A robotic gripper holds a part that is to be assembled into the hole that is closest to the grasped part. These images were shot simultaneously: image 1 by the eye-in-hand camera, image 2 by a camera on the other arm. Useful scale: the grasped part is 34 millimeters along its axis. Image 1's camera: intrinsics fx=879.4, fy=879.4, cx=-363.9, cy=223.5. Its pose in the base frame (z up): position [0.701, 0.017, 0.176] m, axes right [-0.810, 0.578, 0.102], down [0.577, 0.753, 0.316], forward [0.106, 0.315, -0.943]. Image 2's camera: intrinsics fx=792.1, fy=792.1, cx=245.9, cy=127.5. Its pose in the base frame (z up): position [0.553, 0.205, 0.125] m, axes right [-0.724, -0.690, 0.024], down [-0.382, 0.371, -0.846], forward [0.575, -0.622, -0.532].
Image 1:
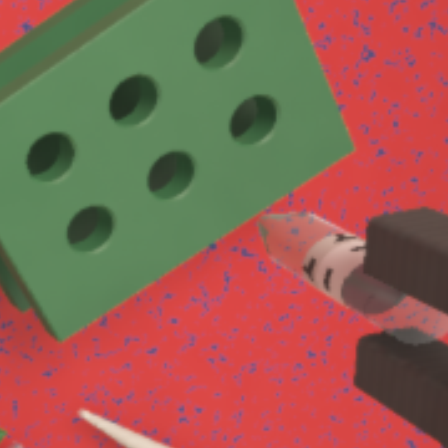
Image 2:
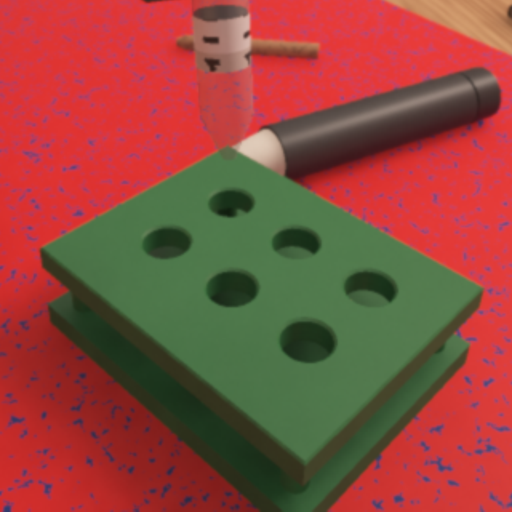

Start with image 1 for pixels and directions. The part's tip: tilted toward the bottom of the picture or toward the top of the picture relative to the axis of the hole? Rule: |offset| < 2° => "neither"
Up

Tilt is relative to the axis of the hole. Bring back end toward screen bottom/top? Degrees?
Toward screen top, 5.3°

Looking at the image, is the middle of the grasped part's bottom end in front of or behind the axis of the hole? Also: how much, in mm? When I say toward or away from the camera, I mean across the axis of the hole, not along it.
2.9 mm in front

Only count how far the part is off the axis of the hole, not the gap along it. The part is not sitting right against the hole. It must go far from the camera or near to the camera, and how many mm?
Far from the camera, by 2.9 mm.

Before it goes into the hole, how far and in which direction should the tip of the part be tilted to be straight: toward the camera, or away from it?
7.5° toward the camera

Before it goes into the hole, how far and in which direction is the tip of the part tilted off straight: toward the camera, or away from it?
7.5° away from the camera

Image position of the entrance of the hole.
(172, 176)

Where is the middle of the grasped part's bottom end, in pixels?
(264, 221)

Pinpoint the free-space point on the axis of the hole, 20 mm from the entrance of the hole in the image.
(249, 206)

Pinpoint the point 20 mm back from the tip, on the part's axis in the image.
(348, 269)

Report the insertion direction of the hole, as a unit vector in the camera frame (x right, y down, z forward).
[-0.10, -0.32, 0.94]

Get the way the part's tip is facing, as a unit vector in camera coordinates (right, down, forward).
[0.05, -0.35, 0.93]

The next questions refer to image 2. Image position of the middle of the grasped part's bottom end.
(229, 157)

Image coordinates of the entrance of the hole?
(231, 286)

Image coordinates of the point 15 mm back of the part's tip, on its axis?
(224, 75)

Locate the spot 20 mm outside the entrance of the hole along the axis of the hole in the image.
(233, 201)

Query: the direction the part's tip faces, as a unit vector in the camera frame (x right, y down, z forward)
[0.04, 0.91, 0.40]

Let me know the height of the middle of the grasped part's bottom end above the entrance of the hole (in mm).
27.2

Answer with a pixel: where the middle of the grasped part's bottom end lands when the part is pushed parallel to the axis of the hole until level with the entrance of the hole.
(227, 275)

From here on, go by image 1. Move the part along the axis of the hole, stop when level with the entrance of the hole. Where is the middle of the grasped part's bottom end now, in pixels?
(157, 177)

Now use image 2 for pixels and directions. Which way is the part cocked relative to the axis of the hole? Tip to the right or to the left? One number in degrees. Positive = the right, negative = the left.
3.8
